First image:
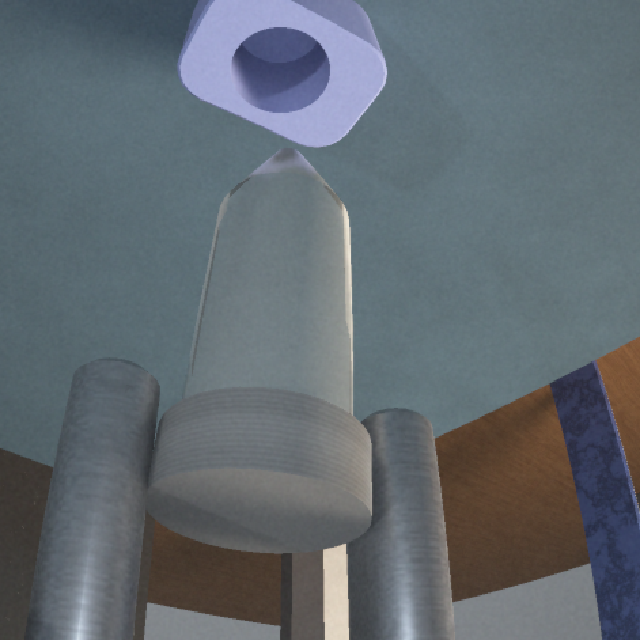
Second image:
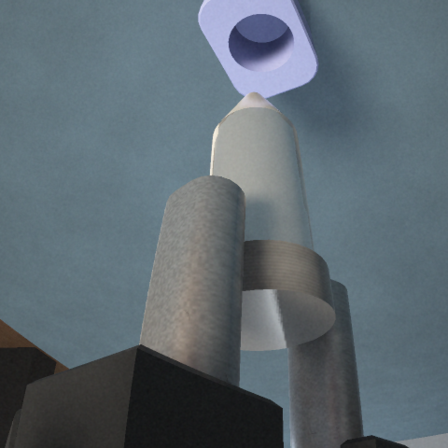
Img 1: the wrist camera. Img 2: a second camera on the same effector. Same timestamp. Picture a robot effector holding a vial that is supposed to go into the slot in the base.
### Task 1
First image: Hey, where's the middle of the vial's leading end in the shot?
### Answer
[288, 159]
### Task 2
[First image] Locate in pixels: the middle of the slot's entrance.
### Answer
[280, 71]
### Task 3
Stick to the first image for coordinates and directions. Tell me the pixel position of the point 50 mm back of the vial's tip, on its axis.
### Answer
[271, 363]
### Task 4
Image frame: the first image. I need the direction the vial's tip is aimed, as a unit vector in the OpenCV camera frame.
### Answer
[0.10, -0.81, 0.58]
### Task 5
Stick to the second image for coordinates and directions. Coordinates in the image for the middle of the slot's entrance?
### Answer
[261, 43]
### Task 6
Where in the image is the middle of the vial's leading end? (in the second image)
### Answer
[253, 99]
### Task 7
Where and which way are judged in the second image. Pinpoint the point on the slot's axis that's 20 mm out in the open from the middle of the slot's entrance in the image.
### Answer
[260, 65]
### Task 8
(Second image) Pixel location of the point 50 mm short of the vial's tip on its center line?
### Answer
[258, 228]
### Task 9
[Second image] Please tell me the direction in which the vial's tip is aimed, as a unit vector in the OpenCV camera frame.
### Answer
[-0.05, -0.82, 0.57]
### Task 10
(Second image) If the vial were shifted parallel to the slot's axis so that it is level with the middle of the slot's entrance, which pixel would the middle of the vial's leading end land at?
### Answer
[256, 45]
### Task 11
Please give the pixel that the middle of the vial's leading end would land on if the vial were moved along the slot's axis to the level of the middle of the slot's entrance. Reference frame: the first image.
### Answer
[284, 65]
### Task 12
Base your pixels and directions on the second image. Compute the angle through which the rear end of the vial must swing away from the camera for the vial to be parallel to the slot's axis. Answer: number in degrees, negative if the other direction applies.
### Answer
-3
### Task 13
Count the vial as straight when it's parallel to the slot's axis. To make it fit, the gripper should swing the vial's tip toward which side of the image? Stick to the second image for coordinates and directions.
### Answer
Right
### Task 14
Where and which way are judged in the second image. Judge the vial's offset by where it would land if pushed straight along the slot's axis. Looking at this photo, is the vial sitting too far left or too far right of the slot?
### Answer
It's sitting too far left.
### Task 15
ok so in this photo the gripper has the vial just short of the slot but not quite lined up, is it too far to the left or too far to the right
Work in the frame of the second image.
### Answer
too far to the left
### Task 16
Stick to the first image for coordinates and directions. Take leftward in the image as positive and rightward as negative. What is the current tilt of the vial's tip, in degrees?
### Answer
-4°
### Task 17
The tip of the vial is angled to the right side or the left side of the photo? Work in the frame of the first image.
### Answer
It is angled to the right side.
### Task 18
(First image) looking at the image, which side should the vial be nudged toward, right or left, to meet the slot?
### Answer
left
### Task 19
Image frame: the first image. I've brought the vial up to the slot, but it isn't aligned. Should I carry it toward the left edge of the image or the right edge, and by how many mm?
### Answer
The left edge, 1.1 mm
